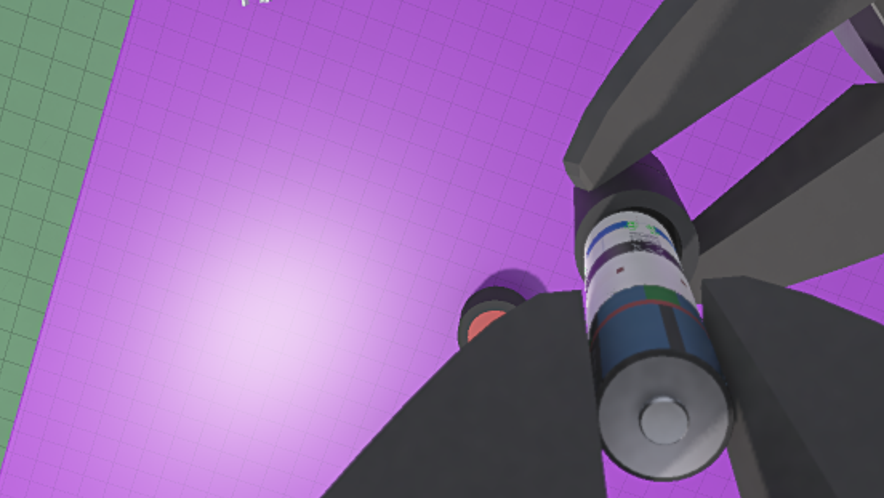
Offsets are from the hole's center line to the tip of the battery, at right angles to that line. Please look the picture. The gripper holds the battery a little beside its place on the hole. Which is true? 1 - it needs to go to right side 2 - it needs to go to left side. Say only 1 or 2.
1

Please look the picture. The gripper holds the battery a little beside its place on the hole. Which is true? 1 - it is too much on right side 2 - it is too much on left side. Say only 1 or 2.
2
